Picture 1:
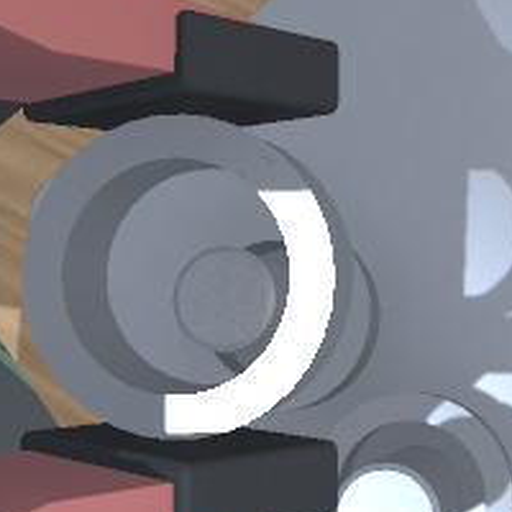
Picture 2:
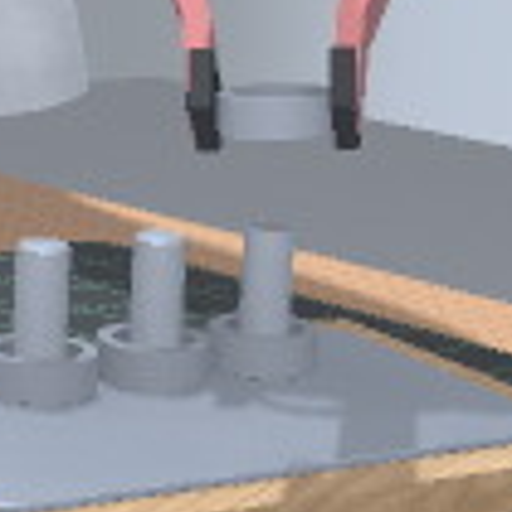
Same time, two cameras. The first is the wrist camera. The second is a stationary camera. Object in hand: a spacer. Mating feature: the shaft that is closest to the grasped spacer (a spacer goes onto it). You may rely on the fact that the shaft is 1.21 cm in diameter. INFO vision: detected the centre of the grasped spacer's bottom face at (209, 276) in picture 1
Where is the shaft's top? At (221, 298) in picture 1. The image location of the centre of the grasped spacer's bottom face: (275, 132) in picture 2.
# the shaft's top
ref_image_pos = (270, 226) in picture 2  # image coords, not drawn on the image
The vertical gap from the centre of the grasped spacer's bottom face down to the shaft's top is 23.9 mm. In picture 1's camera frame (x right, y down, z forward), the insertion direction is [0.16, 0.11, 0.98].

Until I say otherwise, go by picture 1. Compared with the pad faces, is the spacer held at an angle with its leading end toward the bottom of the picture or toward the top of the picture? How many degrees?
0 deg
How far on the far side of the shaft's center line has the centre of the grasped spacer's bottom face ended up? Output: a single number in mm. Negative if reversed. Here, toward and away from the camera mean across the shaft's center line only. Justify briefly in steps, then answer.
Picture 1: leading end at (209, 276), shaft at (221, 298)
Picture 2: leading end at (275, 132), shaft at (270, 226)
Let g be the gap along the axis, d the offset away from picture 1's camera, and s the offset downward in picture 1
s ≈ -1.7 mm
In picture 1 it looks 1.7 mm out along the axis: 0.29 g + 0.96 d + 0.02 s = 1.7
In picture 2 it looks 22.2 mm out along the axis: 0.98 g + 0.19 d + 0.07 s = 22.2
Solving: g = 23.8 mm, d = -5.4 mm
Answer: -5.4
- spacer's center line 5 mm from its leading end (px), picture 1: (191, 276)
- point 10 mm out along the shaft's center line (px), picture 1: (195, 290)
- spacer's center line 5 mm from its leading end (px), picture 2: (275, 111)
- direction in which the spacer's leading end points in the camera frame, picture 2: [0.03, 0.98, 0.20]
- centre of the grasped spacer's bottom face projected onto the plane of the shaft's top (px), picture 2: (269, 231)
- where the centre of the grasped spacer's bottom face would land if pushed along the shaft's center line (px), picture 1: (270, 296)
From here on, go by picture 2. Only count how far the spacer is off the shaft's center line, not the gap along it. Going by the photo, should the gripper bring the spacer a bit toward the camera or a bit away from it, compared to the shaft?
A bit away from the camera, 5.7 mm.
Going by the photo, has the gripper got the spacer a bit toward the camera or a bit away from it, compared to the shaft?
A bit toward the camera, 5.7 mm.
